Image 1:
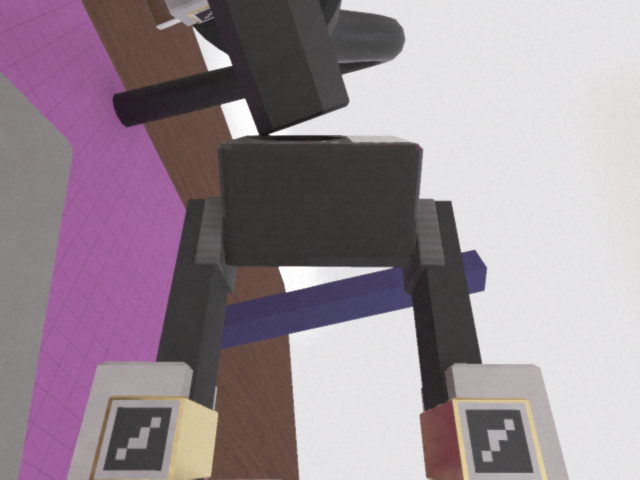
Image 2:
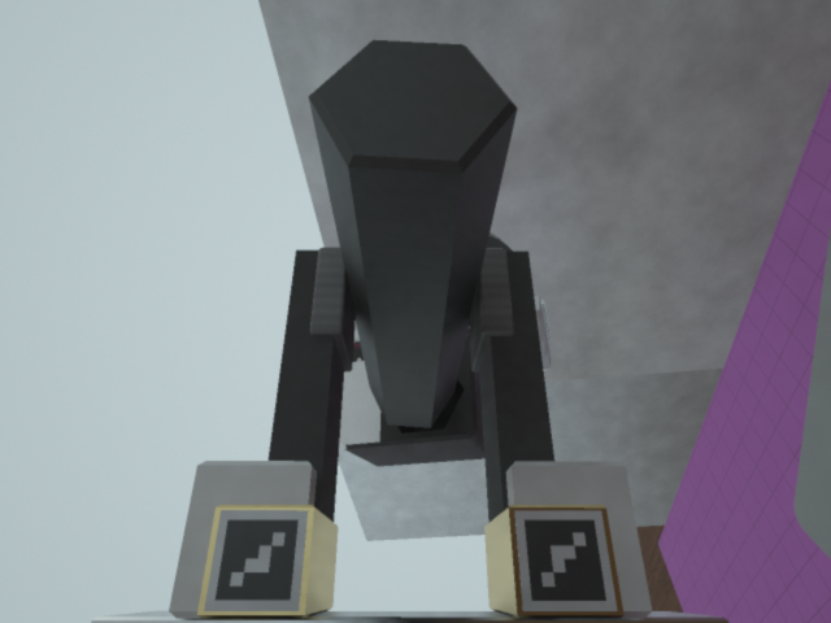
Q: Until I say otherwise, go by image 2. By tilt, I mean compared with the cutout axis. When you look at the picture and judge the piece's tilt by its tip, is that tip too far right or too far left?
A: The tip is too far left.
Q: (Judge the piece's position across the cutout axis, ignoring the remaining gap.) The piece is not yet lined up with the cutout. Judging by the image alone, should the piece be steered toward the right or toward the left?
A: Toward the right
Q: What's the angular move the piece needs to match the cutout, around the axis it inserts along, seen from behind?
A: 4 degrees counterclockwise
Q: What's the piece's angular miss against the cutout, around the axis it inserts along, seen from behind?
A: 4 degrees clockwise
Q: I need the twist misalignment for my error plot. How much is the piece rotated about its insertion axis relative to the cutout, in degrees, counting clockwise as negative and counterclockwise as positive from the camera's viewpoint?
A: -4°
